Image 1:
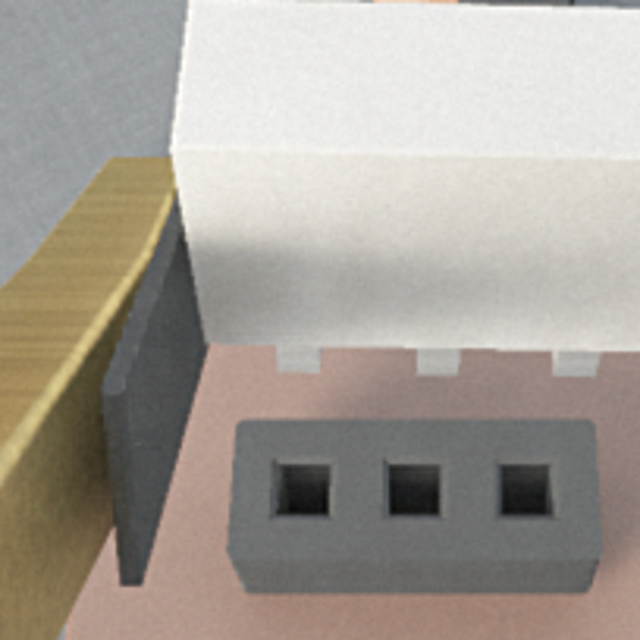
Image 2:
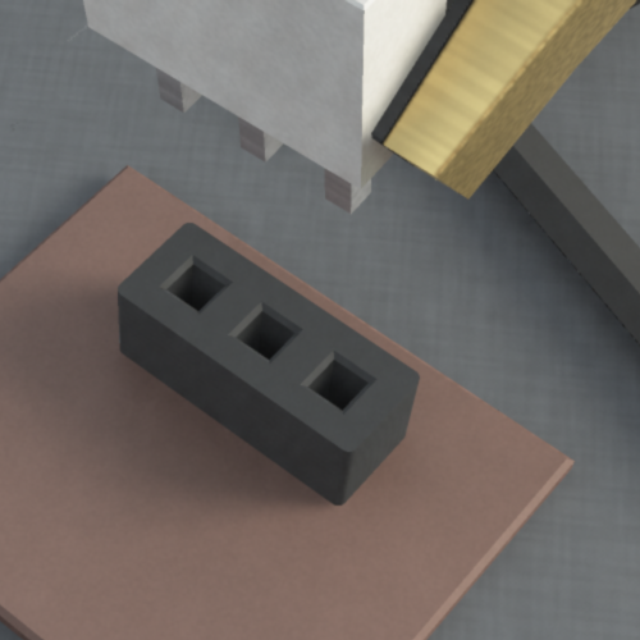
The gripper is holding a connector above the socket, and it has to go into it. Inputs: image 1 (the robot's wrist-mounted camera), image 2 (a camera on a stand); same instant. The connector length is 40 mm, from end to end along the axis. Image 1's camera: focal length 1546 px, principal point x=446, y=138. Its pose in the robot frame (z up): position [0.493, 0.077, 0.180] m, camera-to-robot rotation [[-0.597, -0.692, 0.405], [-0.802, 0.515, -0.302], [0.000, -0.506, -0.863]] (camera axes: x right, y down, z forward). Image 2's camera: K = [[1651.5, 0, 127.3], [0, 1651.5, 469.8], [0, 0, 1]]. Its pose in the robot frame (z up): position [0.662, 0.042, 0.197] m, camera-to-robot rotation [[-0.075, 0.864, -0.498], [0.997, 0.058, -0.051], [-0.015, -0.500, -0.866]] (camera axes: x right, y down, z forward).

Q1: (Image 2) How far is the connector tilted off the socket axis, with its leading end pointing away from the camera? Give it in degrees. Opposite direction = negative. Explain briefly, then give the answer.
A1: If it were straight, the connector would be seen about 41° from end-on
It's seen about 38° from end-on
Its back end leans 41 - 38 = 3° toward the camera, so its leading end points away from the camera
So: 3
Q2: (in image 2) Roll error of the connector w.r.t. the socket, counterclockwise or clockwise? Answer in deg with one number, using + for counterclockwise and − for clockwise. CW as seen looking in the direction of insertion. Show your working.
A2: Across its leading end, its midline runs from x=170, y=88 to x=360, y=203
Matched to the socket, that would run from x=170, y=88 to x=360, y=203
So it's rolled about 0°
So: 0
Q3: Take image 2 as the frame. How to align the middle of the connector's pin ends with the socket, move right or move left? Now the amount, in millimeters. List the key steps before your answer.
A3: Leading end at x=263, y=144, socket at x=265, y=332
Gap along the axis ≈ 35.5 mm
Pushed straight in, it lands at x=248, y=324
Its miss has a component of 18.5 px left
Scale that way ≈ 7.6 px/mm
Offset = 18.5 / 7.6 = 2.4 mm
So: right, 2.4 mm
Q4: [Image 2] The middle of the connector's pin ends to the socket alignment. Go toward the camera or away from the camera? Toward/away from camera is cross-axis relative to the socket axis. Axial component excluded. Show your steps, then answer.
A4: Image 2: leading end at x=263, y=144, socket at x=265, y=332
Image 1: leading end at x=437, y=356, socket at x=415, y=488
Let g be the gap along the axis, d the offset away from image 2's camera, and s the offset to the right in image 2
s ≈ -2.4 mm
In image 2 it looks 21.1 mm out along the axis: 0.57 g + 0.82 d + 0.01 s = 21.1
In image 1 it looks 11.2 mm out along the axis: 0.3 g - 0.82 d - 0.49 s = 11.2
Solving: g = 35.8 mm, d = 0.9 mm
So: toward
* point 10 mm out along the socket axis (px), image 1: x=413, y=457
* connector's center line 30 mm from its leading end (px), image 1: x=451, y=157
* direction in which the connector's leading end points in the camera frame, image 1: [-0.04, 0.59, 0.81]
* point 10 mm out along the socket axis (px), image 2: x=270, y=286
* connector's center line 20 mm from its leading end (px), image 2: x=255, y=22
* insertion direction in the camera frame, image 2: [0.02, 0.50, 0.87]
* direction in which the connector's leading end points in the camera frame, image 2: [0.11, 0.45, 0.89]
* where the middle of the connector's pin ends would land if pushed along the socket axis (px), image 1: x=438, y=482
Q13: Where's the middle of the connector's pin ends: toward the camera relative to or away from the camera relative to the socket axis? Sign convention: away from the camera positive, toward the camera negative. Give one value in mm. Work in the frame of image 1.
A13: 0.5
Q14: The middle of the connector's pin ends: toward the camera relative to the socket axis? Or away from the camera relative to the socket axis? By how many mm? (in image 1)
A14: away, 0.5 mm
